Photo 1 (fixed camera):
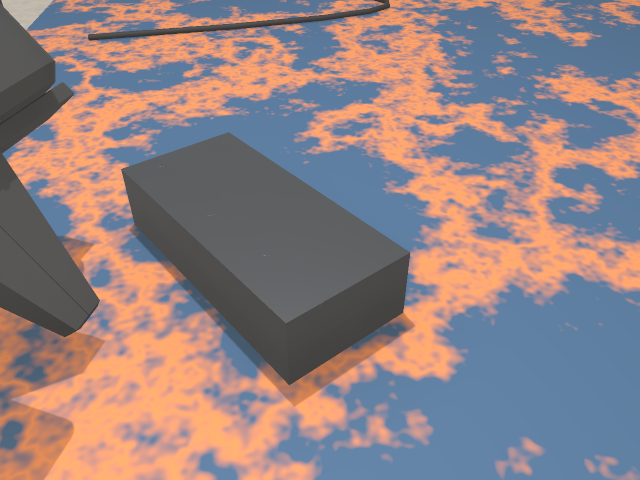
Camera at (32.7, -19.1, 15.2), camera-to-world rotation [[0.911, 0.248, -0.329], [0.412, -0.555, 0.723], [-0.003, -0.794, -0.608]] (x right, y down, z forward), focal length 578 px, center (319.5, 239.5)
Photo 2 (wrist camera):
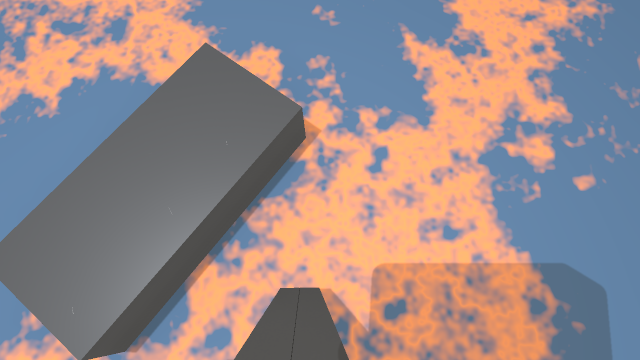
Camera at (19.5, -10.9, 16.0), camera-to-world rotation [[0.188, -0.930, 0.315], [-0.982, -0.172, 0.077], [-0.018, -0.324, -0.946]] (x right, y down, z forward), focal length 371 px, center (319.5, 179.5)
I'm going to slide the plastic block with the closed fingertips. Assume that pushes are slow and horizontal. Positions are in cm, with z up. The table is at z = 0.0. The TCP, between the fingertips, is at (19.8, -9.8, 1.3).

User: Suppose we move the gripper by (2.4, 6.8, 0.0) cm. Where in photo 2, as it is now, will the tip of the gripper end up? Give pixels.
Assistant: (150, 201)

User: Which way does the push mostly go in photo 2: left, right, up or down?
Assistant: left

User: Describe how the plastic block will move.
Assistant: It slides, and turns clockwise by about 25° (seen from above).

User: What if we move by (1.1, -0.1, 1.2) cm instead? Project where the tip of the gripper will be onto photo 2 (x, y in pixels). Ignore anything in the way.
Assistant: (305, 263)

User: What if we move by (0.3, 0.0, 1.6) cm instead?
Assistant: (299, 283)

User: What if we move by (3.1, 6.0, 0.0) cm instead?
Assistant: (174, 190)

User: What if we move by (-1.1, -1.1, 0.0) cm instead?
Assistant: (323, 331)

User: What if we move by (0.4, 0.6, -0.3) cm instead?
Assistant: (287, 280)
